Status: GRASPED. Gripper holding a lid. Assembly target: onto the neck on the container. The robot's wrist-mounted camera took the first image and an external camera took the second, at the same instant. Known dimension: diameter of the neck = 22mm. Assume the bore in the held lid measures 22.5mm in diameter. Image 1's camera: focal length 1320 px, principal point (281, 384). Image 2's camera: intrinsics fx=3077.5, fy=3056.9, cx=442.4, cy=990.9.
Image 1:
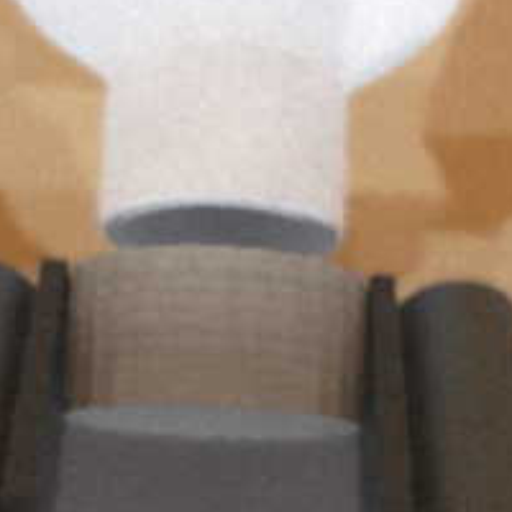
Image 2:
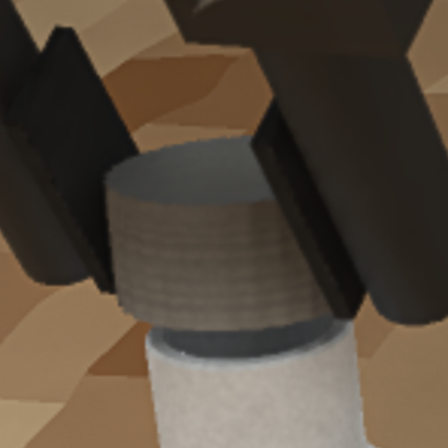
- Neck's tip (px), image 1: (221, 238)
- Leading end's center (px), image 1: (218, 280)
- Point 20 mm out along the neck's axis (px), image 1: (211, 458)
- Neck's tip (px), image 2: (248, 326)
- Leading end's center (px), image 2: (243, 291)
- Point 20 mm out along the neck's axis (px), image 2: (225, 140)
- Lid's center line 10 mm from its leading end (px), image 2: (234, 196)
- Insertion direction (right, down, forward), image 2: [0.08, 0.83, 0.55]
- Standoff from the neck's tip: 4.0 mm
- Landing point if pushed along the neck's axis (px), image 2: (247, 327)
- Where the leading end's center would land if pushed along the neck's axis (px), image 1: (220, 237)
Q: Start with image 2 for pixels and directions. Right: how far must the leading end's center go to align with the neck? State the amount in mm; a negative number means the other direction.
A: +0.1
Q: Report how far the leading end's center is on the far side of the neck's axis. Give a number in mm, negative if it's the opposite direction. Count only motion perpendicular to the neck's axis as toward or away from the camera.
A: -0.2
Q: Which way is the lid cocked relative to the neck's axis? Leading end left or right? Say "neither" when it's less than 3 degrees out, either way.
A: neither
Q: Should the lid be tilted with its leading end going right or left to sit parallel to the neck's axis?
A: Right
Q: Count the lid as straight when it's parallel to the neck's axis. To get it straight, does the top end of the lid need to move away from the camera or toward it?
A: Toward
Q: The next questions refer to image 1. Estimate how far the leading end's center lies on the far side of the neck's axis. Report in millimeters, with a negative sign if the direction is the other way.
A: -0.2
